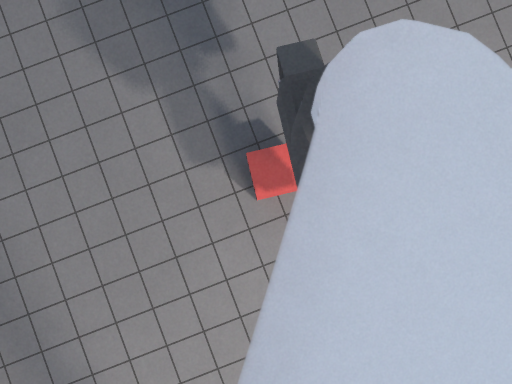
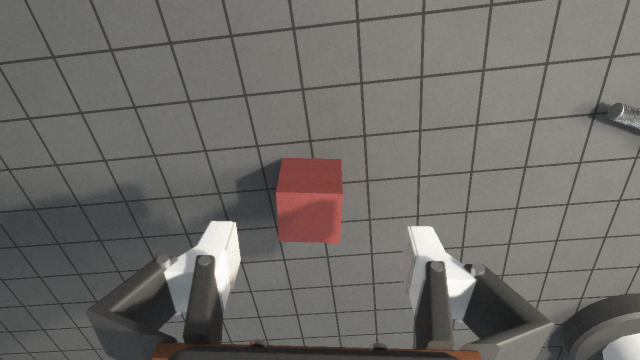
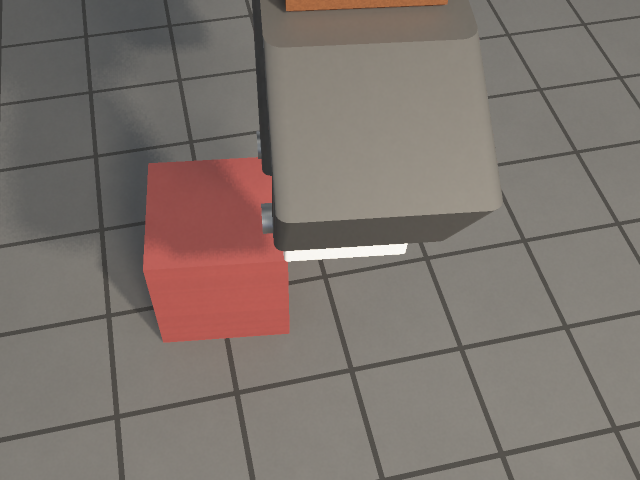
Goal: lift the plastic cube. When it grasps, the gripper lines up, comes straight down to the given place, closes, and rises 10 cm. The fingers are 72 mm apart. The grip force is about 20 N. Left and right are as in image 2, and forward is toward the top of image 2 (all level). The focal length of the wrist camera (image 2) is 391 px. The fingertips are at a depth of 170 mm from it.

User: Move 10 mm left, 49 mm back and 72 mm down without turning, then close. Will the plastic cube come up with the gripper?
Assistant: Yes
